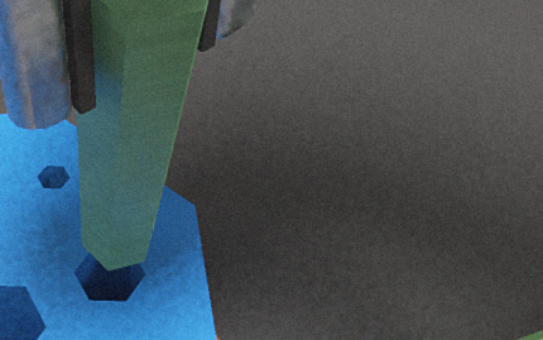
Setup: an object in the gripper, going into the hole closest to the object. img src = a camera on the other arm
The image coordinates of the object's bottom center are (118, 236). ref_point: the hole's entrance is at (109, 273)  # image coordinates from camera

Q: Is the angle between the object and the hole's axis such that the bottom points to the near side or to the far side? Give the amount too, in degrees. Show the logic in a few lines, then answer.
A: If it were straight, the object would be seen about 33° from end-on
It's seen about 18° from end-on
Its top leans 33 - 18 = 15° to the near side, so its bottom points to the far side
Answer: far side, 15°
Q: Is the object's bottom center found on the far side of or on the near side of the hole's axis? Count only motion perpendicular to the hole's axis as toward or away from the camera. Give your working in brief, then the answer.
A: Bottom at (118, 236), hole at (109, 273)
Gap along the axis ≈ 12.1 mm
Pushed straight in, it lands at (119, 264)
Its miss has a component of 8.8 px to the far side
Scale that way ≈ 3.57 px/mm
Offset = 8.8 / 3.57 = 2.5 mm
Answer: far side
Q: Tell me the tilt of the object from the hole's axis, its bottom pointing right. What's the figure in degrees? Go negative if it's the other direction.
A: -3
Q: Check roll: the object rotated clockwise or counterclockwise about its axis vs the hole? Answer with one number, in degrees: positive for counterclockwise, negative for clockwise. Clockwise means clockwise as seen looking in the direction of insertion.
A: 18
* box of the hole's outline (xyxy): [75, 246, 143, 301]
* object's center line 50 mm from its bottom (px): (128, 142)
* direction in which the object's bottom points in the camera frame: [-0.12, 0.31, 0.94]
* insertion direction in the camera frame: [-0.05, 0.55, 0.84]
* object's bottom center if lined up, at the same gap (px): (107, 246)
